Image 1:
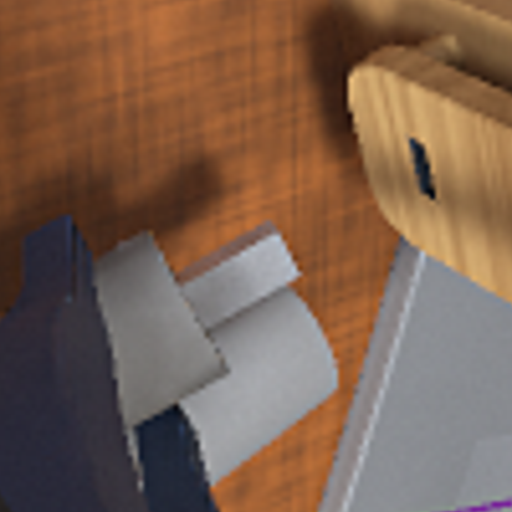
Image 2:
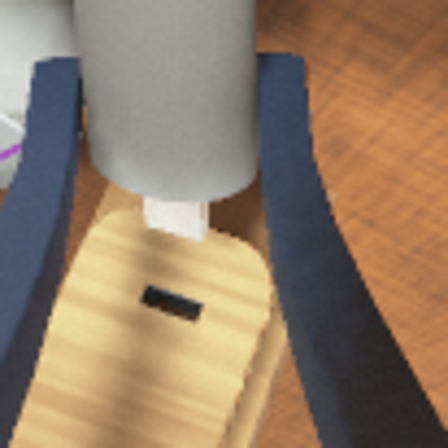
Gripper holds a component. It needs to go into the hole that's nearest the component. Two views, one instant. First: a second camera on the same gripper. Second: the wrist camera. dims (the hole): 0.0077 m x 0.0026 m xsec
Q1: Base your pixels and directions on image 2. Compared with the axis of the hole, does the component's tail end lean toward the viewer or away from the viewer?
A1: away
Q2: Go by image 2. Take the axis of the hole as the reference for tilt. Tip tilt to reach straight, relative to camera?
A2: 19.4° away from the camera.
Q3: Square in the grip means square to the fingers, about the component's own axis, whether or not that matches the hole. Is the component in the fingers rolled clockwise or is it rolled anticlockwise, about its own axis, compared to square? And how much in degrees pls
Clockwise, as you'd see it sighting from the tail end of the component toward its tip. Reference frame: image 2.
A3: 22.6 deg clockwise
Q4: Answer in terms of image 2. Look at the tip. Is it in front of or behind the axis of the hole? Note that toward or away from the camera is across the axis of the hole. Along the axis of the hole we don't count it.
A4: behind
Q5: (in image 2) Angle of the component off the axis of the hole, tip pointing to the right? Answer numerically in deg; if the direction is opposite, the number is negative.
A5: +1.4
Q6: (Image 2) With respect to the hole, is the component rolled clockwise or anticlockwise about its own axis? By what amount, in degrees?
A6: 1.8 deg clockwise
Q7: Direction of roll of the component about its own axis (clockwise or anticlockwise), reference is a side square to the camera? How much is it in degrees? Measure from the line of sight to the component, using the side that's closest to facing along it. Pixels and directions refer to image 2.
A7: 25.5 deg clockwise
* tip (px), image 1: [286, 247]
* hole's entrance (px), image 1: [422, 169]
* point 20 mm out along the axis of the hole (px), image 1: [288, 264]
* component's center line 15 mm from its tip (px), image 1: [166, 315]
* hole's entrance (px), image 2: [171, 303]
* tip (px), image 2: [177, 227]
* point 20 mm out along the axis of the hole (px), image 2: [169, 240]
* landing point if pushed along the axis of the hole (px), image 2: [178, 285]
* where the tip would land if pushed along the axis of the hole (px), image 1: [407, 161]
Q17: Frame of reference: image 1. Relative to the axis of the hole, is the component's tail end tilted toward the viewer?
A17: no
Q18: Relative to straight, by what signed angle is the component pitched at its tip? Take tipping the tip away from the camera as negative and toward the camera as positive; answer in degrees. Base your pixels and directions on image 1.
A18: +18.8°
